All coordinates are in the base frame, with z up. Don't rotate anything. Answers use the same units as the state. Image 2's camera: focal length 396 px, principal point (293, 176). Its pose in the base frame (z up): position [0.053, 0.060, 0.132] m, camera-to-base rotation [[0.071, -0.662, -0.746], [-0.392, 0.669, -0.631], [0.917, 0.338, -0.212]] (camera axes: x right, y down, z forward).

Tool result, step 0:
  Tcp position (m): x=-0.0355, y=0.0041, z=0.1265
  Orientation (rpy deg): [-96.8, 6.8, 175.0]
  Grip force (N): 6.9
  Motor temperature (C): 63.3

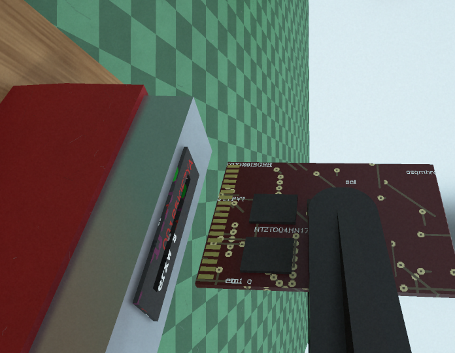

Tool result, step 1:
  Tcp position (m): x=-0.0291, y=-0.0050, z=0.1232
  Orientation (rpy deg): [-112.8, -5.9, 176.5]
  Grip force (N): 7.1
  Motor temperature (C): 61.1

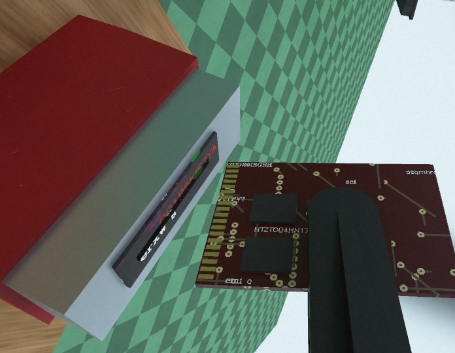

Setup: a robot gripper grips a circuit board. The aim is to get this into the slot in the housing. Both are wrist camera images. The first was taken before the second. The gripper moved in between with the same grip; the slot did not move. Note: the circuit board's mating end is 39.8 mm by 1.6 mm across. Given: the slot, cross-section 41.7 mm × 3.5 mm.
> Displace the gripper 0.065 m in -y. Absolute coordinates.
x=-0.0291, y=-0.0700, z=0.1232
